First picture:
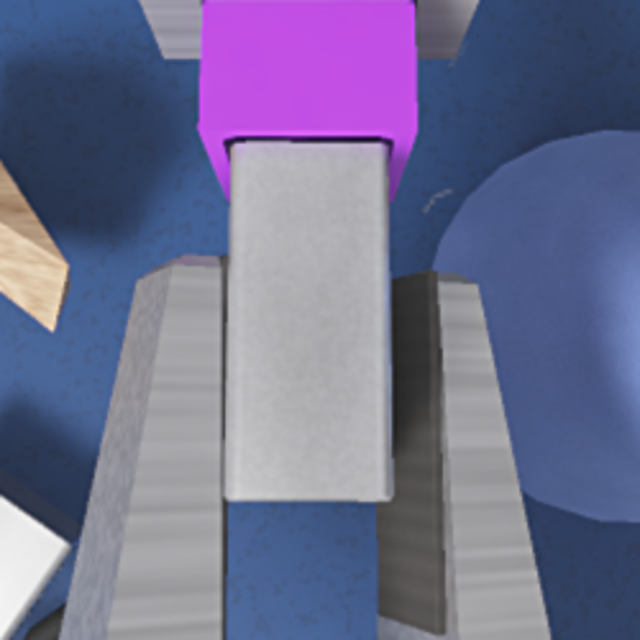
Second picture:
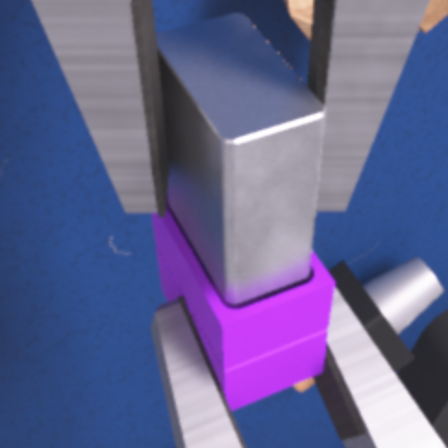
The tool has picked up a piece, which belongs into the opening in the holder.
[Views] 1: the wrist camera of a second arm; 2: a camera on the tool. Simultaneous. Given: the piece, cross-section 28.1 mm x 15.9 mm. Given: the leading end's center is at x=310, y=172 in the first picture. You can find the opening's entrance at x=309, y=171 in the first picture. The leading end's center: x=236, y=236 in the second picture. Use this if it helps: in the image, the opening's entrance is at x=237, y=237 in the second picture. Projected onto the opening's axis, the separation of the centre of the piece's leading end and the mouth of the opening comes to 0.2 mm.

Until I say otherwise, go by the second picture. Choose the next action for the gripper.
It's lined up and straight, so push it straight in.
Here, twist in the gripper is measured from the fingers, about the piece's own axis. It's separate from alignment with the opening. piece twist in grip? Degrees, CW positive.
-25°
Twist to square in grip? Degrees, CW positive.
+25°
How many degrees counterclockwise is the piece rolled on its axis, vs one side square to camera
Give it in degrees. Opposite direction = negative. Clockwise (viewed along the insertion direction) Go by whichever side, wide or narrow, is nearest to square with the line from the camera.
+25
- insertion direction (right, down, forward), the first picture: [0.00, -0.97, 0.23]
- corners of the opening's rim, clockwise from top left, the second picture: x=161, y=199, x=245, y=172, x=320, y=278, x=227, y=314
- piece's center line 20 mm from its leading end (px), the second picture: x=235, y=149
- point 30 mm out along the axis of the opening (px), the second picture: x=235, y=98
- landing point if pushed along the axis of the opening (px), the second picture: x=236, y=237
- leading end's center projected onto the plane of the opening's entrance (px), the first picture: x=310, y=171
